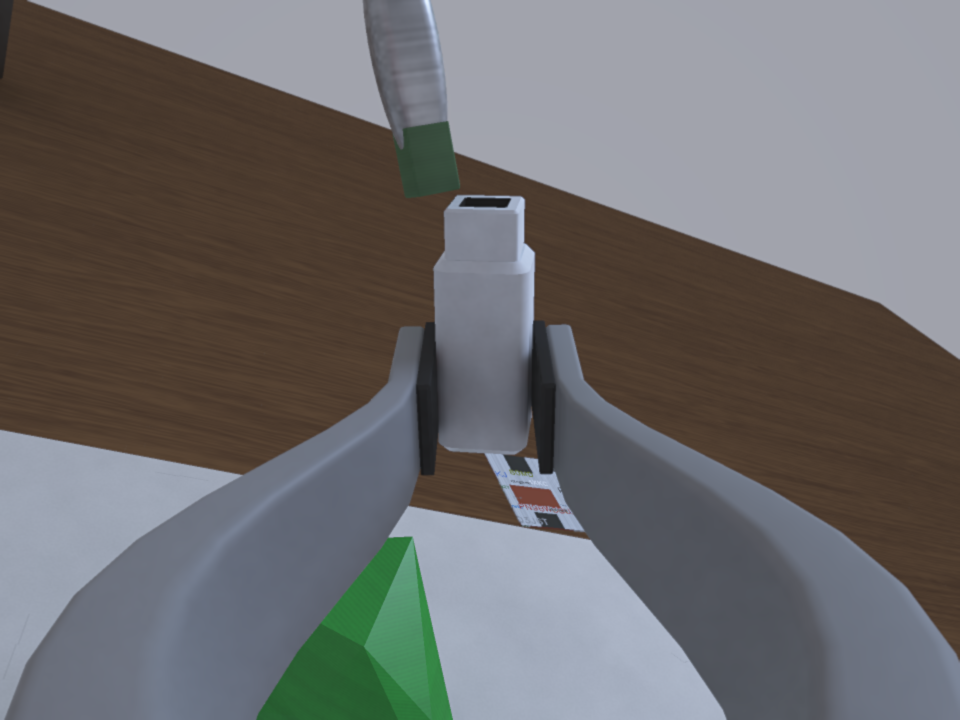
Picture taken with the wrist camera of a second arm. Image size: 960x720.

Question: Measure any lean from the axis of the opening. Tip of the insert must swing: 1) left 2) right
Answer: 1
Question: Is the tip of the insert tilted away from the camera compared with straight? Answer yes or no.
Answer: no
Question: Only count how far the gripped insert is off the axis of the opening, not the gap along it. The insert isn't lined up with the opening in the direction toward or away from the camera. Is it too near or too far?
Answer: Too far
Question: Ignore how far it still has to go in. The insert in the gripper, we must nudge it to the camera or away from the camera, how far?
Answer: To the camera, 1 mm.
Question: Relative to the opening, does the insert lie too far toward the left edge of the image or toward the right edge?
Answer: It lies too far toward the left edge.
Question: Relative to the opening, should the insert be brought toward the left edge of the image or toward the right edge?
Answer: It should be brought toward the right edge.
